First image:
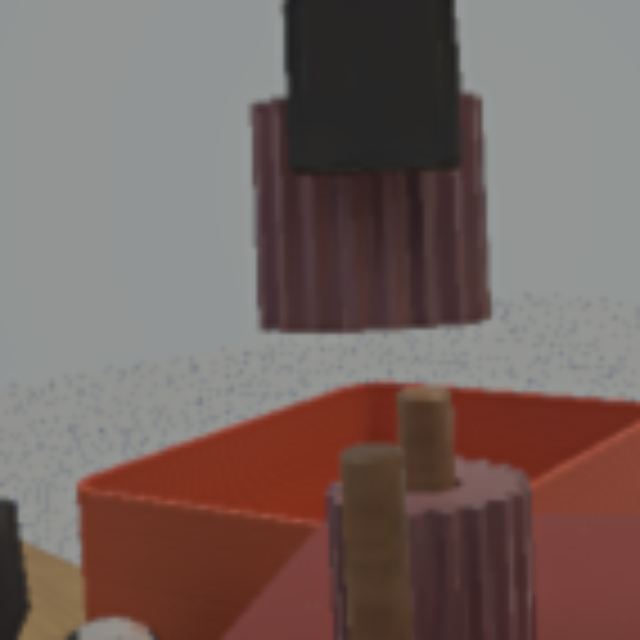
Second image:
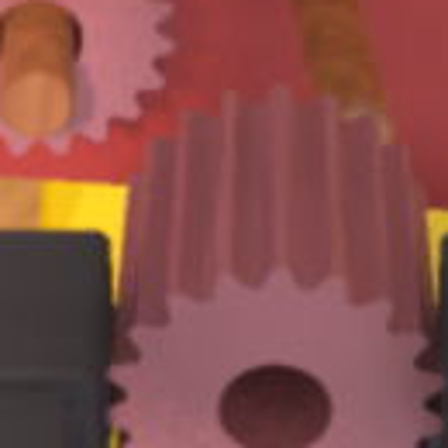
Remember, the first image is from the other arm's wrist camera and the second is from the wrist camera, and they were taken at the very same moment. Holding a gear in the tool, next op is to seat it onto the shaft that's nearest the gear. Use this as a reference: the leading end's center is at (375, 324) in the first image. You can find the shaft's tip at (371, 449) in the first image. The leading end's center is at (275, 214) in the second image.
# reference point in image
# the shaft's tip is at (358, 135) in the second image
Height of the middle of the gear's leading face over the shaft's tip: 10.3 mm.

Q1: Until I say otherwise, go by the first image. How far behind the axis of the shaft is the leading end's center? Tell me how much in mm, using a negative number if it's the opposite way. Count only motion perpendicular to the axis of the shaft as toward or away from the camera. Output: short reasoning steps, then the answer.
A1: The first image: leading end at (375, 324), shaft at (371, 449)
The second image: leading end at (275, 214), shaft at (358, 135)
Let g be the gap along the axis, d the offset away from the first image's camera, and s the offset to the right in the first image
s ≈ 1.0 mm
In the first image it looks 11.9 mm out along the axis: 0.97 g + 0.24 d = 11.9
In the second image it looks -7.3 mm across the axis (right is positive): -0.99 d + 0.14 s = -7.3
Solving: g = 10.4 mm, d = 7.5 mm
So: 7.5

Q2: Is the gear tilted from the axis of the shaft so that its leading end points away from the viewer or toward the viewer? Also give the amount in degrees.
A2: toward, 6°
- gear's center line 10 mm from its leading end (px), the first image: (371, 221)
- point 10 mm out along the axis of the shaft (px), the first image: (365, 341)
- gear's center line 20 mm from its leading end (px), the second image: (275, 393)
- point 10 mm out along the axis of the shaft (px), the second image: (375, 210)
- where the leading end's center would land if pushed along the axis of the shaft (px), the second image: (262, 136)
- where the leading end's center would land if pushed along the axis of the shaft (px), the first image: (380, 429)

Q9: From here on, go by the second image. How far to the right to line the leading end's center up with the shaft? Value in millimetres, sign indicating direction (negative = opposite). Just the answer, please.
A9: 7.4

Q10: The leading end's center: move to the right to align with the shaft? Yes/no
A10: yes
